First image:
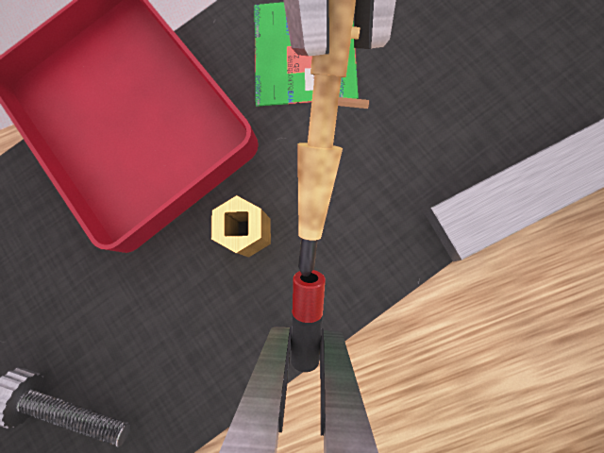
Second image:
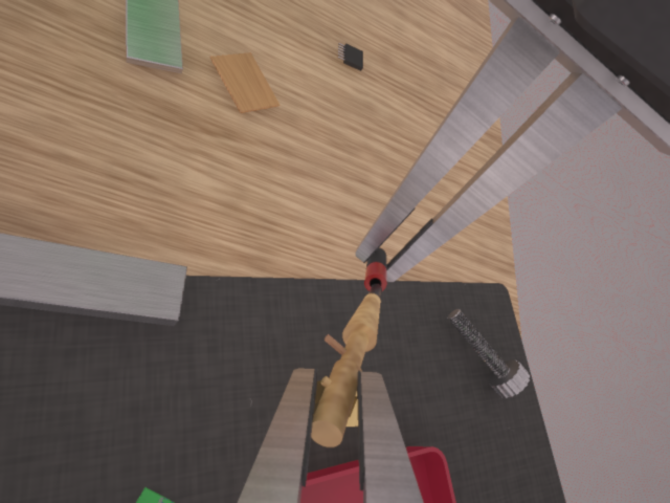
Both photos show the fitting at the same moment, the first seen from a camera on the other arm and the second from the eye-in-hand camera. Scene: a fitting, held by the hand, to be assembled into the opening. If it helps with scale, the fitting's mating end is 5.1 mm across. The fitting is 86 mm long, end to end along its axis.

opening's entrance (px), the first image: (309, 277)
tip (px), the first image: (305, 274)
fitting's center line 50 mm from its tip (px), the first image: (324, 110)
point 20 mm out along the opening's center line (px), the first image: (312, 221)
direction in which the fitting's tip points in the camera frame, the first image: [-0.09, 0.95, 0.31]
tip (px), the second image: (377, 286)
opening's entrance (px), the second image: (375, 283)
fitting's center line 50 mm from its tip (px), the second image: (353, 353)
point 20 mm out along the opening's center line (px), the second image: (374, 303)
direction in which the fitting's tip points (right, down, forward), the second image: [0.27, -0.39, 0.88]
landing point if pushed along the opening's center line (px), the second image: (377, 285)
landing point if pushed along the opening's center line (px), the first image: (305, 277)
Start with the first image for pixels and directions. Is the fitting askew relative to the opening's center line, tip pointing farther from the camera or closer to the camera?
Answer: closer
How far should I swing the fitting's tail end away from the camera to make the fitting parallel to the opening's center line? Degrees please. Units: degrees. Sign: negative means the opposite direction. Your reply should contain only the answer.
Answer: -9.1
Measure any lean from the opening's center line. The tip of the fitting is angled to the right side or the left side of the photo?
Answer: It is angled to the left side.
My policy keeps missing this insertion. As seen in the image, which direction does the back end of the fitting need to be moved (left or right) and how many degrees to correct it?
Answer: Left, 3.5 degrees
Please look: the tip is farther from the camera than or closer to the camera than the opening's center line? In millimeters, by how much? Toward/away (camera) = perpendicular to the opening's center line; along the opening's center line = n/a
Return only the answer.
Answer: 0.0 mm
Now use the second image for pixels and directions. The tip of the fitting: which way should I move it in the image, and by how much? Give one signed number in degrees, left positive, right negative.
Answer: 8.2°
